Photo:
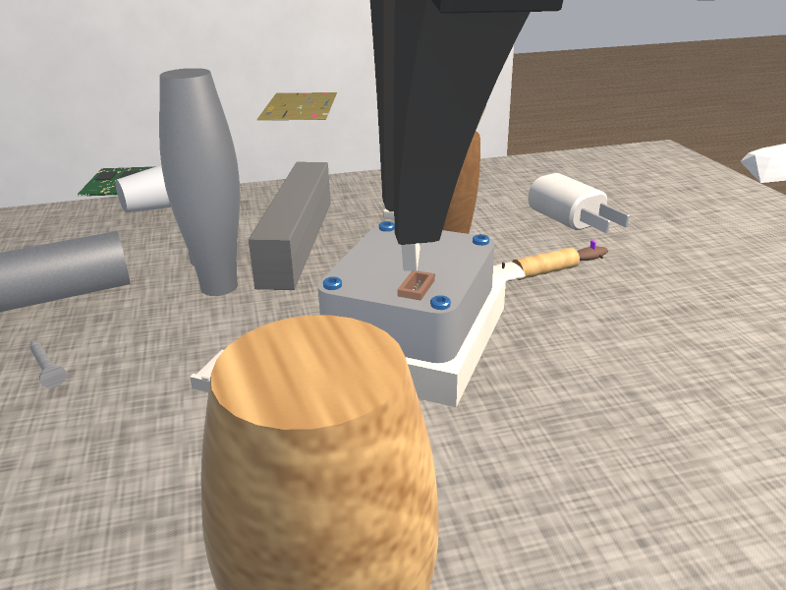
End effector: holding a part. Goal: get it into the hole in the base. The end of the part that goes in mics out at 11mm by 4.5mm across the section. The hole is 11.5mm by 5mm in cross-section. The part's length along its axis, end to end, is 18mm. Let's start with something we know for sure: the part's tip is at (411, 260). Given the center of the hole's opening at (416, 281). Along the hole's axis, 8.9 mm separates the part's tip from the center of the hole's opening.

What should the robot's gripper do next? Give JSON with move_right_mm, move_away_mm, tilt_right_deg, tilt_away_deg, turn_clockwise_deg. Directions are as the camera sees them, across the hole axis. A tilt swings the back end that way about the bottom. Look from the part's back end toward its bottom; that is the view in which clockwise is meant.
{"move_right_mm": 1.5, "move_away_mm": 2.0, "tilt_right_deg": 2, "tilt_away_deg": 15, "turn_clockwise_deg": 14}

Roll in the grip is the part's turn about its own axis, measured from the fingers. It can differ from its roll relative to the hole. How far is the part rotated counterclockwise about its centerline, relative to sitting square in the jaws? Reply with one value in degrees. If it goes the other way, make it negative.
-19.0

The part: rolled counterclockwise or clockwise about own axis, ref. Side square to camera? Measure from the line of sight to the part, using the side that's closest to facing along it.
Clockwise
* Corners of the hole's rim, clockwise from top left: (415, 272), (429, 274), (417, 290), (403, 288)
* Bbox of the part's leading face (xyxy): [403, 248, 420, 271]
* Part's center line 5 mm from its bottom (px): (411, 248)
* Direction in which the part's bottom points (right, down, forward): [0.07, 0.72, 0.69]
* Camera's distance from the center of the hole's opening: 22.9 cm
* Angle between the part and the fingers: 7.7°
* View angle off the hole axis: 61.4°
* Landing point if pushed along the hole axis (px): (411, 284)
